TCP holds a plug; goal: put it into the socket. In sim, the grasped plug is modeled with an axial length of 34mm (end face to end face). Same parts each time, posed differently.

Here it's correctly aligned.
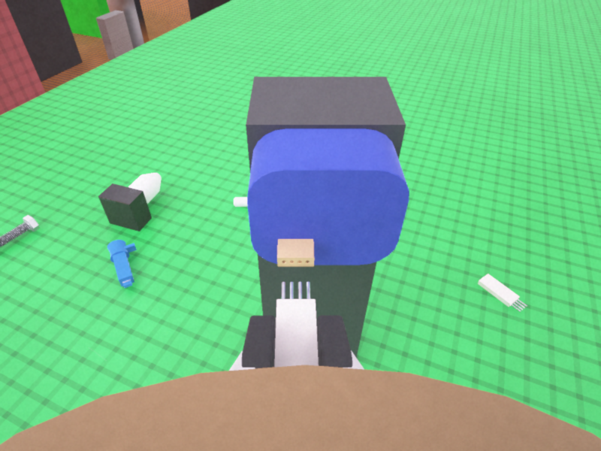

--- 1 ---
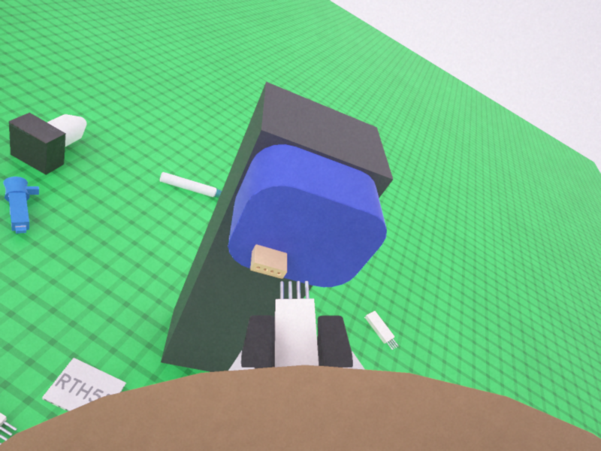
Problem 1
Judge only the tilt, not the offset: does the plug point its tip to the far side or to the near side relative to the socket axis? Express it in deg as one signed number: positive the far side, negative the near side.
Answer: 0
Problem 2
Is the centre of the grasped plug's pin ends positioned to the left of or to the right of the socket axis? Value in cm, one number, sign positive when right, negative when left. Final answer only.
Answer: +0.83
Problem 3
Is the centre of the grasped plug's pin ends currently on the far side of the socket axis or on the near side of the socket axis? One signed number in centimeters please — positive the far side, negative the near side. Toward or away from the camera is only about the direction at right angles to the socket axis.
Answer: -0.76
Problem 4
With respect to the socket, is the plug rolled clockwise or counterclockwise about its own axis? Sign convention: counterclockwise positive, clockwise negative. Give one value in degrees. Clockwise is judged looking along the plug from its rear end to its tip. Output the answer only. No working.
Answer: +24
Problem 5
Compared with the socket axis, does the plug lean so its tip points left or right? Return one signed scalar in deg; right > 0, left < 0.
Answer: -1
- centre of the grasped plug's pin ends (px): (294, 282)
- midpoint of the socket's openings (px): (268, 270)
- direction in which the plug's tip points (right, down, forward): [-0.02, -0.69, 0.73]
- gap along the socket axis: 1.07 cm

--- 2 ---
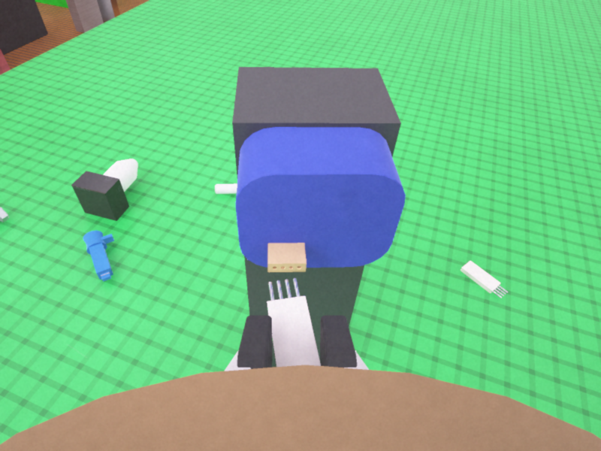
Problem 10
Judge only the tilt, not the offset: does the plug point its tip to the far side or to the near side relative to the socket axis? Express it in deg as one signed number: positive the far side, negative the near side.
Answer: -1
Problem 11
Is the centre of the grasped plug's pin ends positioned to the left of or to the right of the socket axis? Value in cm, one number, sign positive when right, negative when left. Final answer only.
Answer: -0.15
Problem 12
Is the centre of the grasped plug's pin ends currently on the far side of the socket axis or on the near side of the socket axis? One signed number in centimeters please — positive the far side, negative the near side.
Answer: +0.12
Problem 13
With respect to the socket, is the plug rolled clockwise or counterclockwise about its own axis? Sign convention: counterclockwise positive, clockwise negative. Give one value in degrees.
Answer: +2
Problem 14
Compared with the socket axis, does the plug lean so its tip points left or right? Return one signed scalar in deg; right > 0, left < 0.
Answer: -7
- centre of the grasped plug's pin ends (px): (282, 280)
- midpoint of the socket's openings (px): (286, 267)
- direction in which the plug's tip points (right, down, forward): [-0.17, -0.71, 0.68]
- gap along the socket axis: 0.40 cm

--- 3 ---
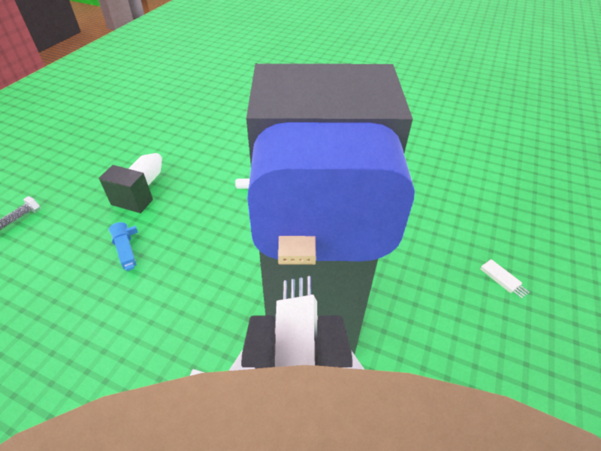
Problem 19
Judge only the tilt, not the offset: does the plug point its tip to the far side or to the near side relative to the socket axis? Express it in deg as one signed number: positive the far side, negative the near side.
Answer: -1
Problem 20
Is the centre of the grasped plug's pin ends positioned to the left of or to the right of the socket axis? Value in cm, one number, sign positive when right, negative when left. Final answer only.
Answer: +0.01
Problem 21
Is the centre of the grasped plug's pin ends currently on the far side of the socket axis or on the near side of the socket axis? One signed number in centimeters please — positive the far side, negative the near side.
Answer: -0.01
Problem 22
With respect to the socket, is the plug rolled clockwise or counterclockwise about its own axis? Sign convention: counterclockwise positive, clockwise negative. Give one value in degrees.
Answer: +19
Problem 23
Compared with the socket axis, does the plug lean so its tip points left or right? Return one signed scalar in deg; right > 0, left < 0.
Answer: 0
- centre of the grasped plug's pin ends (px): (297, 279)
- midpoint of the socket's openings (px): (297, 260)
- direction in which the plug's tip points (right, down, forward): [0.02, -0.74, 0.67]
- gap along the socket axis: 0.75 cm

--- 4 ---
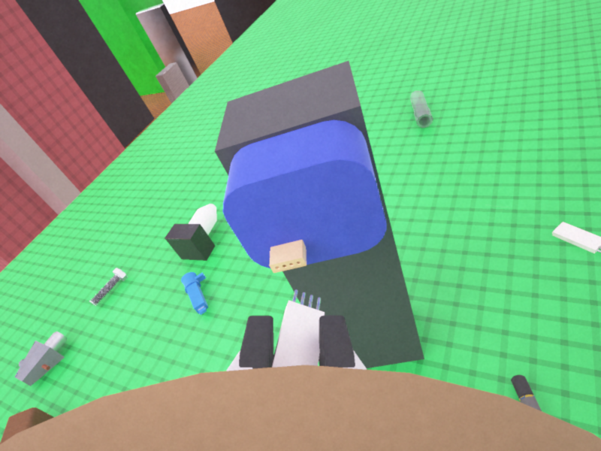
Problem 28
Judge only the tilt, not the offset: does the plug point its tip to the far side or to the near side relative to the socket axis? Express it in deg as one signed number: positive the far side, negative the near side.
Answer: +15
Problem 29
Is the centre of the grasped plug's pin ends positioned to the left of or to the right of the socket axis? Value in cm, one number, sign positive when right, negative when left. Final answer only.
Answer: +0.64
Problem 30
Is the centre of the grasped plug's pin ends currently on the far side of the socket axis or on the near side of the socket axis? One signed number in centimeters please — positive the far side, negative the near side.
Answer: +0.03
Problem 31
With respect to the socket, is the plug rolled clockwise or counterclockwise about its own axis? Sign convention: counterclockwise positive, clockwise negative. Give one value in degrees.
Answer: -35
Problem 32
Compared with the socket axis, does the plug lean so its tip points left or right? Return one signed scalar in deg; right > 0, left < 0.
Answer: +8
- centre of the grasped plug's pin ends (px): (307, 294)
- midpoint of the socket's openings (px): (287, 265)
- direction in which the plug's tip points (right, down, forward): [0.15, -0.46, 0.88]
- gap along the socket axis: 1.19 cm

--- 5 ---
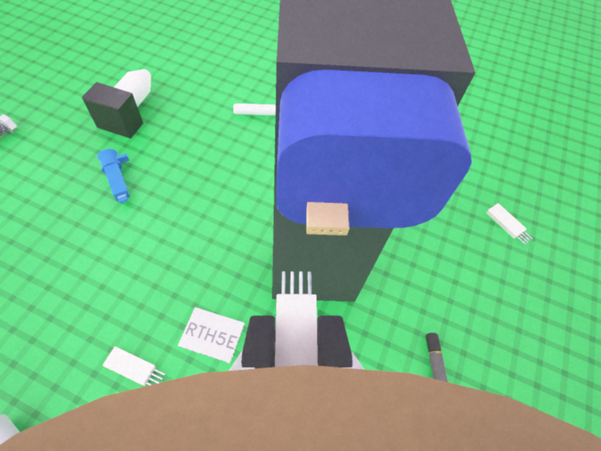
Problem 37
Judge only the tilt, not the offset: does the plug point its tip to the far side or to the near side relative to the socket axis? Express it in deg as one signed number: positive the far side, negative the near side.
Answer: -3
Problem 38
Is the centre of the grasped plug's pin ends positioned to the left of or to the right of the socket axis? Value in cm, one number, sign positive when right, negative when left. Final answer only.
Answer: -0.92
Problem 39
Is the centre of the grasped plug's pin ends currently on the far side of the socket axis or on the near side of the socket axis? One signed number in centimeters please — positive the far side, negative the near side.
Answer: +0.92
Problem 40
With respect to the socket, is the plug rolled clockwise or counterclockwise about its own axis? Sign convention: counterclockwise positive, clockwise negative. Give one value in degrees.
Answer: +3
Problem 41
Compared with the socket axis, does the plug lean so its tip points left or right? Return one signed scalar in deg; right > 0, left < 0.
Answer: 0
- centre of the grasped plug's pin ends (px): (296, 272)
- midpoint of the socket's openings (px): (327, 231)
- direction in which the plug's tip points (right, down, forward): [0.01, -0.88, 0.48]
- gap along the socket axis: 0.87 cm

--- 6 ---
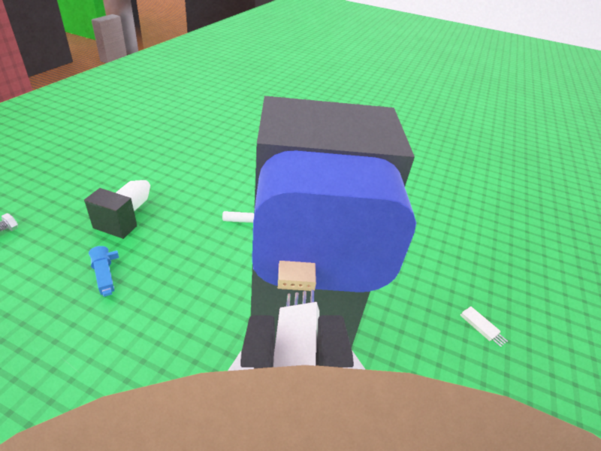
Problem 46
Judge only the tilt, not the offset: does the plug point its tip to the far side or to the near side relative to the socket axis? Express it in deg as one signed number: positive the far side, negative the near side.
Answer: +11
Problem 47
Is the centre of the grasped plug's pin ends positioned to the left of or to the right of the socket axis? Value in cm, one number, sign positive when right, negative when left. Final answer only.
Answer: +0.13
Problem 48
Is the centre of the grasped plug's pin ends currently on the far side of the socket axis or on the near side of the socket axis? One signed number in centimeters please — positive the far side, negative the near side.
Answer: +0.06
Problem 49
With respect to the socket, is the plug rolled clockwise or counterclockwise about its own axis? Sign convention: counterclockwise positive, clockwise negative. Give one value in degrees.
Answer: +20
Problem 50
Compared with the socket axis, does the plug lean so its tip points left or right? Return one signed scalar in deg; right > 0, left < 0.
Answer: +3
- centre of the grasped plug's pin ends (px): (300, 292)
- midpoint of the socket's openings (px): (296, 285)
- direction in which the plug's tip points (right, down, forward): [0.06, -0.49, 0.87]
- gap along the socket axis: 0.25 cm

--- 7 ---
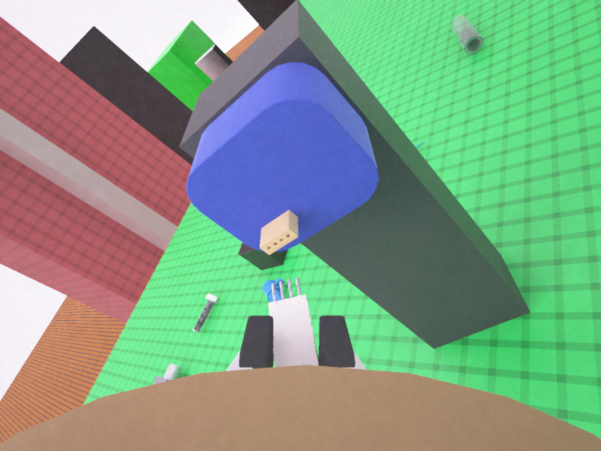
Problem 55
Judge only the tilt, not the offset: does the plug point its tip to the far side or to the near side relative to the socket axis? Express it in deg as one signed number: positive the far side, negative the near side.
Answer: -3
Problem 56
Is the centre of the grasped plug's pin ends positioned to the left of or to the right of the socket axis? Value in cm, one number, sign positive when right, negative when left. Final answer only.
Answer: +0.22
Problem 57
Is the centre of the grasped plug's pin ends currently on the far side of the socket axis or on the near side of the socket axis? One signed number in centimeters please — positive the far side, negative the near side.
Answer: +1.18
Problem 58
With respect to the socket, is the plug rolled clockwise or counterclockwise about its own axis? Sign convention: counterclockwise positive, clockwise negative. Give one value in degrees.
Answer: -31
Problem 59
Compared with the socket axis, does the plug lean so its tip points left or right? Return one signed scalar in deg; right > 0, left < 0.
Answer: -8
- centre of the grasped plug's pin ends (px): (285, 281)
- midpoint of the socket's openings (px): (278, 242)
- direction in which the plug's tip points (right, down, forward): [-0.13, -0.71, 0.69]
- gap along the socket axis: 0.50 cm
